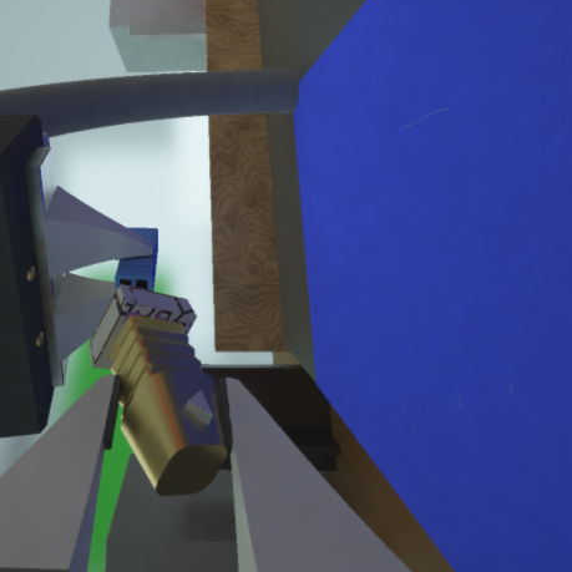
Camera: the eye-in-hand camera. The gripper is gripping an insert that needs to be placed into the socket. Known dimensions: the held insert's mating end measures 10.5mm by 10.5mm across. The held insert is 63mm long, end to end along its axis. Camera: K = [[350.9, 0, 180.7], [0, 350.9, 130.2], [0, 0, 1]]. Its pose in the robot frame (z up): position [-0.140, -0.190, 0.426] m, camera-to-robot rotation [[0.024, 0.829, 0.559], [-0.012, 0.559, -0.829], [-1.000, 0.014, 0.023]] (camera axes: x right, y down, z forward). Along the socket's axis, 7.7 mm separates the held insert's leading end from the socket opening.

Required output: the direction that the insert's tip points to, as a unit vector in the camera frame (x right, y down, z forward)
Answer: [-0.36, -0.25, 0.90]

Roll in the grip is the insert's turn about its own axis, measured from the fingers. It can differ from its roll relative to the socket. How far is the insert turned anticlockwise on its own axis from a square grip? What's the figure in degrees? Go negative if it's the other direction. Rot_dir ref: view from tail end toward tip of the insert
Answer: -27

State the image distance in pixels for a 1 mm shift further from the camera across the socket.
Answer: 1.8

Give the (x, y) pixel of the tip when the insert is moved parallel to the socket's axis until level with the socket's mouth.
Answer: (133, 281)

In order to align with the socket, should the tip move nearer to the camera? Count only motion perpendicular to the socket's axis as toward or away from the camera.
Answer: No

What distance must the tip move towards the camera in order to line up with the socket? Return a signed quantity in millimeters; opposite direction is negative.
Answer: -5

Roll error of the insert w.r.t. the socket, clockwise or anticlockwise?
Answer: Clockwise

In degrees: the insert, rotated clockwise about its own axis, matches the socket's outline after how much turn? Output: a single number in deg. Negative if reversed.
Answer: -28

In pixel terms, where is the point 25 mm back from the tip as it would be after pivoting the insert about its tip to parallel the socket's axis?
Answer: (120, 353)

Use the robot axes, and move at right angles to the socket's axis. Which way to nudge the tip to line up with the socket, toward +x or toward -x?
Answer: +x

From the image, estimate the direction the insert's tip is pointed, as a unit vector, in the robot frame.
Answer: [0.29, -0.88, 0.38]

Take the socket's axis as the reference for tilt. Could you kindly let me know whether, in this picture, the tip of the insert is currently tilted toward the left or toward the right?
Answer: The tip is tilted toward the left.

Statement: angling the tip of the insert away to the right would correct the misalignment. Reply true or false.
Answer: true

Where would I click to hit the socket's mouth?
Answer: (133, 290)

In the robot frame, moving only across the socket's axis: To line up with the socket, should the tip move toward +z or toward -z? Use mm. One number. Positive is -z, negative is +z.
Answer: 0

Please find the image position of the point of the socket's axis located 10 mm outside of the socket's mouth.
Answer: (130, 309)

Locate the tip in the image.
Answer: (131, 295)

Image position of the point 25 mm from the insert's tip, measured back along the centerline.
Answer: (148, 345)

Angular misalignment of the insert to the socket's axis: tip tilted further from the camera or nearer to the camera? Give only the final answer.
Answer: Further

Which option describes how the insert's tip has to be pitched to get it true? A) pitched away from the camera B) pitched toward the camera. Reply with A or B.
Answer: B

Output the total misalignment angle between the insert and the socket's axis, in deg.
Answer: 22
